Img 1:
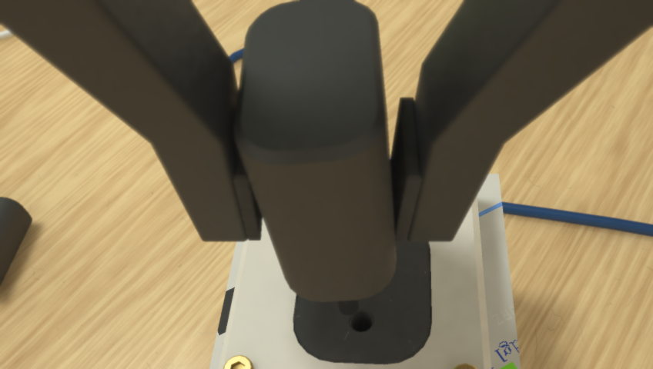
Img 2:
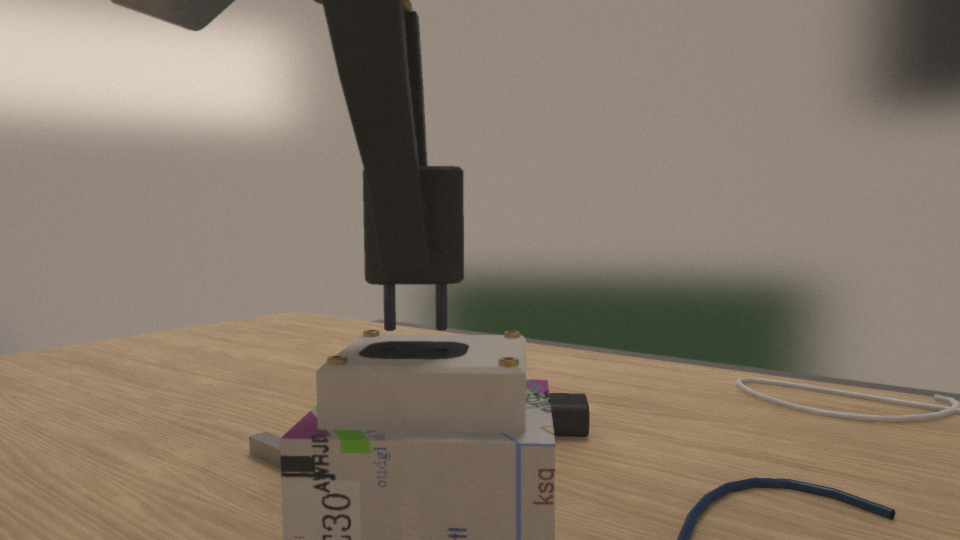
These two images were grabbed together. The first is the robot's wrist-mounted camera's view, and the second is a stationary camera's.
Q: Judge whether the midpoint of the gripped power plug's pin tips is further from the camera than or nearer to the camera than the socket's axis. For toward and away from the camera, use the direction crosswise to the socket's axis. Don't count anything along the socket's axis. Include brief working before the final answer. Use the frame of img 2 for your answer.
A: Img 2: leading end at [415, 329], socket at [415, 349]
Img 1: leading end at [347, 268], socket at [363, 282]
Let g be the gap along the axis, d the offset away from img 2's camera, and s the offset to the right in img 2
s ≈ 0.4 mm
In img 2 it looks 7.2 mm out along the axis: 0.98 g + 0.21 d = 7.2
In img 1 it looks -3.0 mm across the axis (right is positive): -1.0 d + 0.01 s = -3.0
Solving: g = 6.7 mm, d = 3.0 mm
Answer: Further
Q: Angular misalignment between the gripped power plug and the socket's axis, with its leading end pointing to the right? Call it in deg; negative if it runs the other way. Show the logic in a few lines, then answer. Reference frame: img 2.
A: Leading end at [415, 329]
20 mm back along its center line: [415, 275]
If it were straight, that would be at [415, 275]
The difference has a component of 0.0 px to the right
At about 2.75 px/mm, that's 0.0 / 2.75 = 0.0 mm
Its top leans asin(0.0 / 20) = 0° that way
Answer: 0
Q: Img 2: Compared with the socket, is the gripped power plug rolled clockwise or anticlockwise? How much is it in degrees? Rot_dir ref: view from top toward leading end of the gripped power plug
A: 5 deg anticlockwise
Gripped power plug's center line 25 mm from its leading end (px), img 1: [335, 202]
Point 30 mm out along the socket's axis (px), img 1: [351, 207]
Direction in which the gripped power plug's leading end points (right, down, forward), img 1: [0.12, 0.62, 0.78]
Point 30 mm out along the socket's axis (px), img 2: [413, 267]
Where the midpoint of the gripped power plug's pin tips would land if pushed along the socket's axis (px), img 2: [416, 347]
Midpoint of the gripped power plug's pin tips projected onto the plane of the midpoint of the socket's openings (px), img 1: [350, 283]
